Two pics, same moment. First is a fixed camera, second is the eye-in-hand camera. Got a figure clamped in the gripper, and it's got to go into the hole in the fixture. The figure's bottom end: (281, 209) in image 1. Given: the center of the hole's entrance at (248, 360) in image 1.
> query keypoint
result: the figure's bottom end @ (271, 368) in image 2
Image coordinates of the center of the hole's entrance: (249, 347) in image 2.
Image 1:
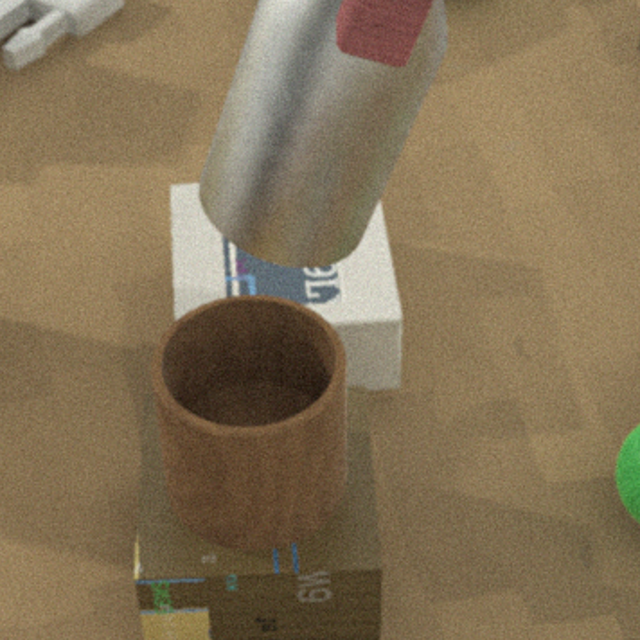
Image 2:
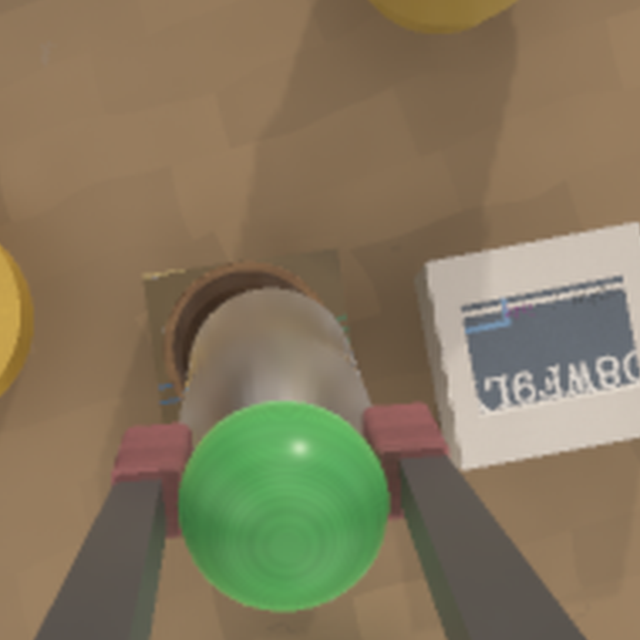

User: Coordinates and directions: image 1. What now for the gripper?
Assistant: Swing the figure's top 18° to the left, pivoting on its leading end. Move the figure 5 mm to the left and 3 mm toward the viewer. Then slide it straight in.
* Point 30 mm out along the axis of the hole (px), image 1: (237, 196)
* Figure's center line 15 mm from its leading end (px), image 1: (315, 120)
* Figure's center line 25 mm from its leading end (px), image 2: (275, 421)
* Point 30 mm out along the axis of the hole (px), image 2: (242, 328)
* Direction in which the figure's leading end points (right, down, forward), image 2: [-0.02, -0.33, 0.94]
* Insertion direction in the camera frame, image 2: [0.01, -0.02, 1.00]
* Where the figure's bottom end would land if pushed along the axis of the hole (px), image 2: (272, 378)
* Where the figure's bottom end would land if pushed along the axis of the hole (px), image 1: (286, 343)
